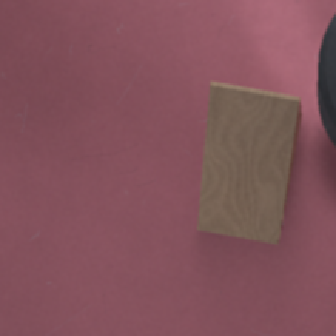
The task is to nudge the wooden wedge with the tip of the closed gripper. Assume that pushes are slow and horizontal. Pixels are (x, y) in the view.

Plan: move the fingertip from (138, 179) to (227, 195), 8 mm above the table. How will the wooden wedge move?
It slides, and turns counterclockwise by about 20° (seen from above).
